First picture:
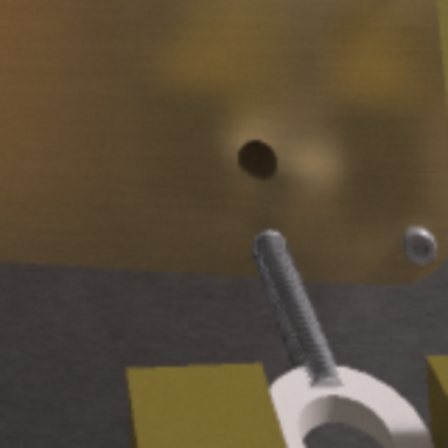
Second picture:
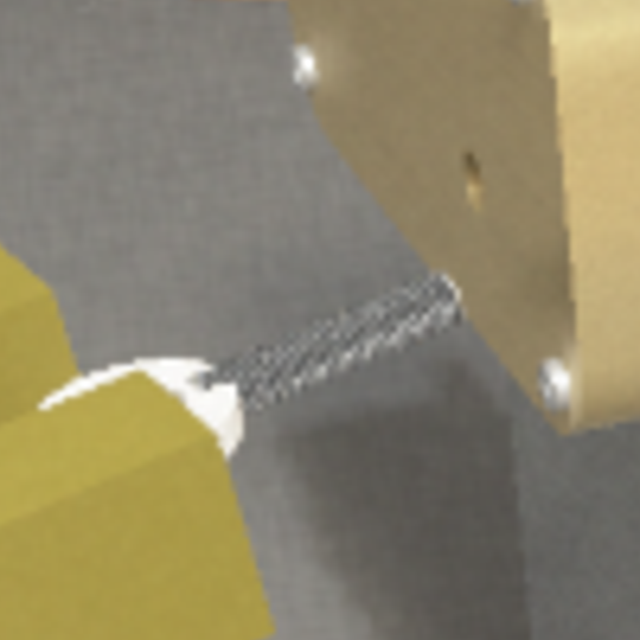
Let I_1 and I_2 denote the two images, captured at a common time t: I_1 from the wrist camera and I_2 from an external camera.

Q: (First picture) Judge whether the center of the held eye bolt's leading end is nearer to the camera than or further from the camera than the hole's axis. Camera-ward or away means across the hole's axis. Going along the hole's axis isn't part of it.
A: Further
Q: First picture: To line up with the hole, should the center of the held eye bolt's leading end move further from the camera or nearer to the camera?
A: Nearer
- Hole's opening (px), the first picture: (257, 160)
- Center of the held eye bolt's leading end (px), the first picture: (269, 247)
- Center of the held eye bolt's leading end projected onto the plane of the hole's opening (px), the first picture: (267, 234)
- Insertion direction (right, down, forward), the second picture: [0.89, -0.23, 0.39]
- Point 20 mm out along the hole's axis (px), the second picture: (235, 227)
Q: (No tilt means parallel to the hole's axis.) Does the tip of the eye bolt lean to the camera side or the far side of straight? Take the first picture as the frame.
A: It leans to the camera side, by 9°.
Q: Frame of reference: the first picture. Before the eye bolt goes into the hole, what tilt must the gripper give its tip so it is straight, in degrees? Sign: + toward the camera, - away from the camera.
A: -9°
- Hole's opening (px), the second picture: (474, 182)
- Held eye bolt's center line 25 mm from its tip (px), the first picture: (333, 415)
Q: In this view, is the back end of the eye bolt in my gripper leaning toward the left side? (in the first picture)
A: No
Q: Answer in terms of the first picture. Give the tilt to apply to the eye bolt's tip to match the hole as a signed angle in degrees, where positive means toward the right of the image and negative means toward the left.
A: +9°
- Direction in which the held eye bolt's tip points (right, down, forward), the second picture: [0.80, -0.42, 0.44]
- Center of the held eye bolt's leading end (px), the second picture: (450, 296)
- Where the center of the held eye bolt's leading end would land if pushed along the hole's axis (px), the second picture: (486, 289)
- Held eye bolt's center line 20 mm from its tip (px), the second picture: (234, 388)
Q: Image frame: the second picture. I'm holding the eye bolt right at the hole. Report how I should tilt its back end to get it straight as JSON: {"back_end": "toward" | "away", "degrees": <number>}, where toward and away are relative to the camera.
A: {"back_end": "away", "degrees": 6}
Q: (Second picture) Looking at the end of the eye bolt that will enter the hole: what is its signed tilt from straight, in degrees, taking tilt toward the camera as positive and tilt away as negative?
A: -6°
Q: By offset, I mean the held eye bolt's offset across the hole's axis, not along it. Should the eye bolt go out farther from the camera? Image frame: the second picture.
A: No
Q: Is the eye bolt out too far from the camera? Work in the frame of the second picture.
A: Yes
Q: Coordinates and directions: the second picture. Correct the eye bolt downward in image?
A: No
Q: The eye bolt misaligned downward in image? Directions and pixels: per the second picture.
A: Yes
